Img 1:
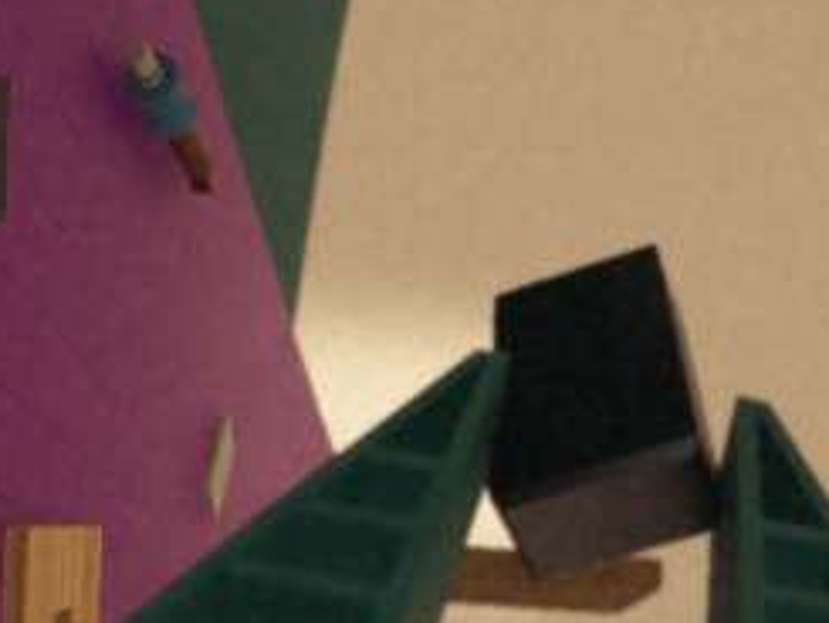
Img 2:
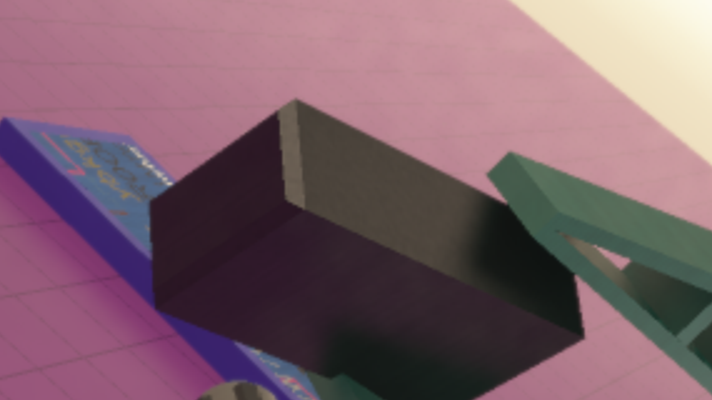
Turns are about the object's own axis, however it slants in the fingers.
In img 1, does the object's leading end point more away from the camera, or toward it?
Away
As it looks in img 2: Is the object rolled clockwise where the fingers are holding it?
Yes
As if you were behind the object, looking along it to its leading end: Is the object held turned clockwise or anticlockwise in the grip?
Anticlockwise
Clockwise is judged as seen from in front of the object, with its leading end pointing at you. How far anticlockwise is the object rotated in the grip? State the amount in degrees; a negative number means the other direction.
-26
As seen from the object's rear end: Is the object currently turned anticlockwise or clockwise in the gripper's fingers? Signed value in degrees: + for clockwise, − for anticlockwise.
-26
